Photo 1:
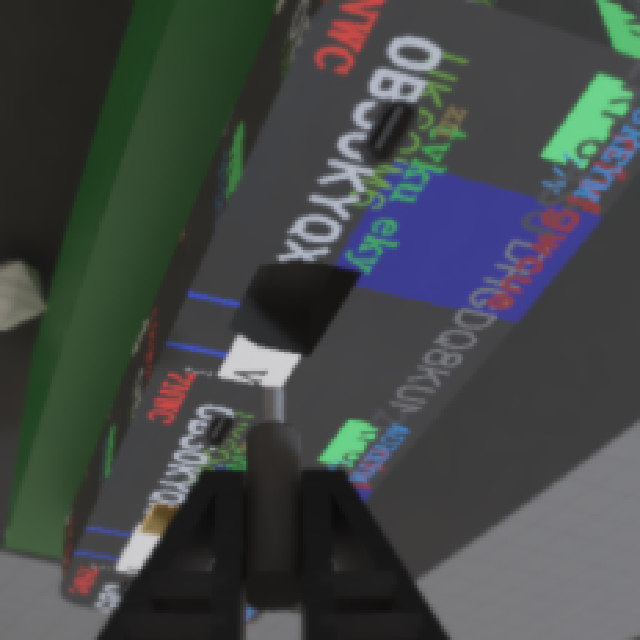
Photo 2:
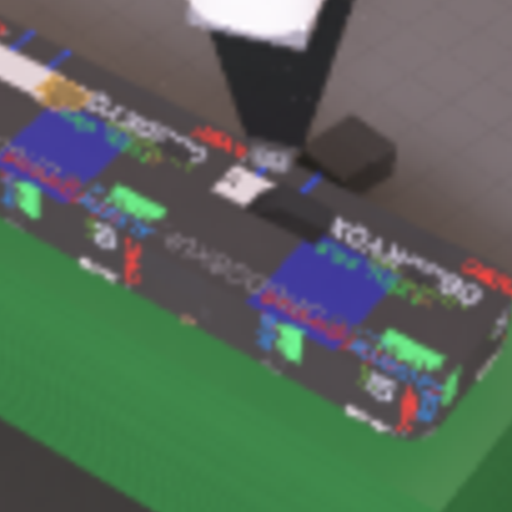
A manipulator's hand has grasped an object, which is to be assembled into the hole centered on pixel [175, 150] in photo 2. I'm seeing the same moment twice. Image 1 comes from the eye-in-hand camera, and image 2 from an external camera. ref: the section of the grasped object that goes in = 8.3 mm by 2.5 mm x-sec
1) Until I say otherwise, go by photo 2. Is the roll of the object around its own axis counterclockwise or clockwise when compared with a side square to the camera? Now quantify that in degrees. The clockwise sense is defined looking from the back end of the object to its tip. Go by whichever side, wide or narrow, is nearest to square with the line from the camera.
Unclear from this view: somewhere between 52.0° clockwise and 3.0° clockwise. I'd look again from closer, or from another side.
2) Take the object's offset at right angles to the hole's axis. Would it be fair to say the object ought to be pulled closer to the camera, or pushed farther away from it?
pushed
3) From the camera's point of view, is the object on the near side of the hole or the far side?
The near side.
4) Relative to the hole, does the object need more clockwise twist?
Yes.
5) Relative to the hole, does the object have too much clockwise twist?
No.
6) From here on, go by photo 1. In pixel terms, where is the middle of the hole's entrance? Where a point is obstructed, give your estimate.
(218, 431)
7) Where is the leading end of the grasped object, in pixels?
(273, 402)
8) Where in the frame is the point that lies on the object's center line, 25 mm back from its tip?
(273, 575)
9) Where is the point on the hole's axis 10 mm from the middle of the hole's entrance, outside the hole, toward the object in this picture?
(216, 487)
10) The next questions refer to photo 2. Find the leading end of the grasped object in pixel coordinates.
(270, 165)
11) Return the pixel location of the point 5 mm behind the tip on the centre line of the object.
(272, 149)
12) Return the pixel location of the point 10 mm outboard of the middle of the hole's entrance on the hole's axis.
(177, 118)
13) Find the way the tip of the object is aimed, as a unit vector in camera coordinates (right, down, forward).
[0.02, 0.73, 0.68]
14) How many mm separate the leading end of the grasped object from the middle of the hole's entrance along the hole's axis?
10 mm
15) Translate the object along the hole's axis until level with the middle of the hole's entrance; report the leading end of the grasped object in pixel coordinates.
(266, 198)
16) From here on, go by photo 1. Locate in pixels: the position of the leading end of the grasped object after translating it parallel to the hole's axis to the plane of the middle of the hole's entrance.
(273, 338)
